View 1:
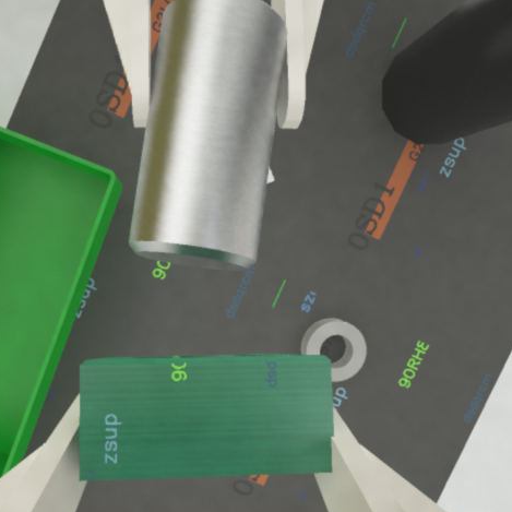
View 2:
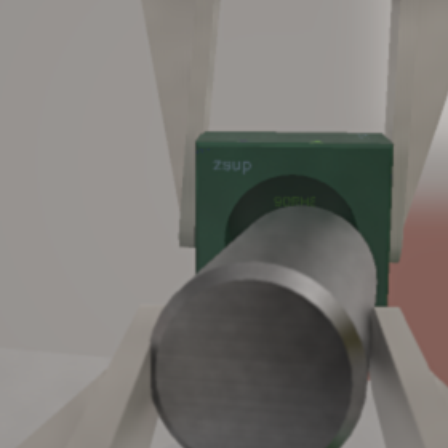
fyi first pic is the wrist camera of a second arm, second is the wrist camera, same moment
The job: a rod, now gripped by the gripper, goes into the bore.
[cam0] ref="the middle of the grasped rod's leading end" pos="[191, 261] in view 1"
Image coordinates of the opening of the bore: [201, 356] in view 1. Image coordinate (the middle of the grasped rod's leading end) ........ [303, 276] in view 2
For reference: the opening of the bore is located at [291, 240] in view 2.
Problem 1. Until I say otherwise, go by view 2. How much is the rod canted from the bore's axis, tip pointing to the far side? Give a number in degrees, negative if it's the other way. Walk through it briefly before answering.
Tip at [303, 276]
50 mm back along its center line: [265, 351]
If it were straight, that would be at [316, 378]
The difference has a component of 30.3 px to the near side
At about 6.17 px/mm, that's 30.3 / 6.17 = 4.9 mm
Its tail end leans asin(4.9 / 50) = 6° that way, so its tip points to the far side
So: 6

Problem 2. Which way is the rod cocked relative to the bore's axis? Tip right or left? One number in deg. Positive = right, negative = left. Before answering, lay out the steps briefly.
Tip at [303, 276]
50 mm back along its center line: [265, 351]
If it were straight, that would be at [316, 378]
The difference has a component of 47.5 px left
At about 6.54 px/mm, that's 47.5 / 6.54 = 7.3 mm
Its tail end leans asin(7.3 / 50) = 8° that way, so its tip points right
So: 8

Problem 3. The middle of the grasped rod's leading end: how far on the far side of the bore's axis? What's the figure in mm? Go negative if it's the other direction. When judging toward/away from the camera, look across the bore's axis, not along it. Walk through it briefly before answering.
View 2: tip at [303, 276], bore at [291, 240]
View 1: tip at [191, 261], bore at [201, 356]
Let g be the gap along the axis, d the offset away from view 2's camera, and s the offset to the right in view 2
s ≈ 1.8 mm
In view 2 it looks 8.0 mm out along the axis: 0.27 g + 0.96 d - 0.02 s = 8.0
In view 1 it looks 23.3 mm out along the axis: 1.0 g + 0.01 d = 23.3
Solving: g = 23.3 mm, d = 1.8 mm
So: 1.8
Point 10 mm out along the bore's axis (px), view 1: [200, 314]
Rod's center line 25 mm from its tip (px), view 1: [205, 162]
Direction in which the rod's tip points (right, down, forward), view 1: [-0.14, 0.99, -0.04]
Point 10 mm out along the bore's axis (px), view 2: [292, 252]
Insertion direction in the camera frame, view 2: [0.00, -0.16, 0.99]
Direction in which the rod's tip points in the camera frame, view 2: [0.16, -0.08, 0.98]
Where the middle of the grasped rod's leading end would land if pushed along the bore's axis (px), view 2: [299, 247]
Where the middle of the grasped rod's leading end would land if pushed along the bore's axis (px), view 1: [192, 356]

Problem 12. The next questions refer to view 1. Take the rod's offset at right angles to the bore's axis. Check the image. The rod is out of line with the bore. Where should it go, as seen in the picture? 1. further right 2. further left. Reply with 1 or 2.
1

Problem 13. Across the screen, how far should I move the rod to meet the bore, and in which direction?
2.0 mm to the right

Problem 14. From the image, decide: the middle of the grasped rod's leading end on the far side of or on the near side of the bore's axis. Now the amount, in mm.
1.5 mm to the far side

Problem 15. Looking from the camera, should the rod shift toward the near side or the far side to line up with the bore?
Near side
